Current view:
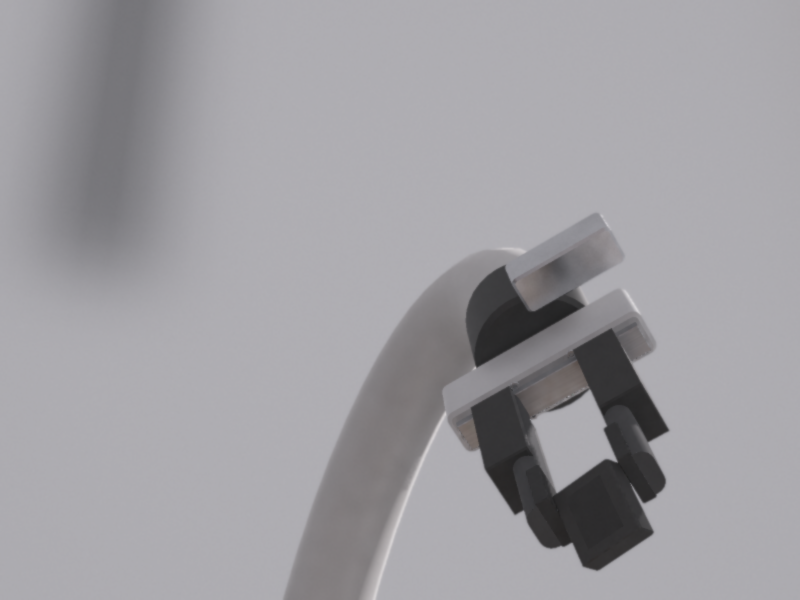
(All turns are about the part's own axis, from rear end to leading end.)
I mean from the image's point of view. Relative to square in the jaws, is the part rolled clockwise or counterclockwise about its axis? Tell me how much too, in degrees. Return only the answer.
Counterclockwise, 18°
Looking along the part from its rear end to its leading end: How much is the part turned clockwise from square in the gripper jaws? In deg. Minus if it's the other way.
18
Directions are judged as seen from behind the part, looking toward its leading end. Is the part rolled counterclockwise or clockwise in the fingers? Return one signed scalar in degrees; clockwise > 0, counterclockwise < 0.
18
